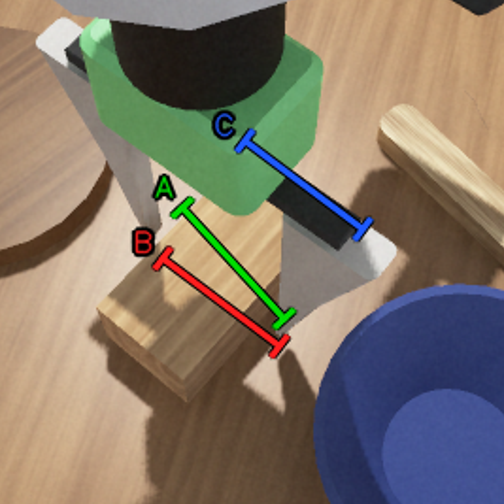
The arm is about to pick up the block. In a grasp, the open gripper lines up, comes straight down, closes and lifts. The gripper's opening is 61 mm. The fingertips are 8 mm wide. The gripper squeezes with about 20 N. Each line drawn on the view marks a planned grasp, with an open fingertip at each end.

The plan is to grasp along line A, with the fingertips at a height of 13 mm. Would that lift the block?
Yes.
